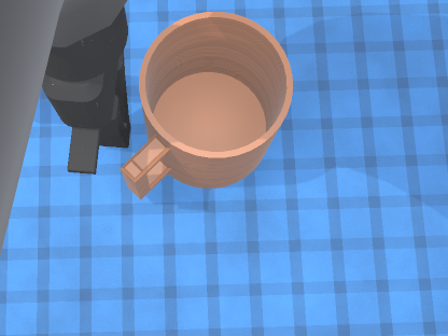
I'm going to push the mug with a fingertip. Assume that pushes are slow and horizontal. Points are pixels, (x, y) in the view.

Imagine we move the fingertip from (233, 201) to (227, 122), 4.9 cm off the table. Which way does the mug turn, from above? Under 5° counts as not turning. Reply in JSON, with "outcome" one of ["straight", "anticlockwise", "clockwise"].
{"outcome": "anticlockwise"}

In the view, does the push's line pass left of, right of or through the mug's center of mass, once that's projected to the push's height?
Right of it

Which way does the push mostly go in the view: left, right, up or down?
up
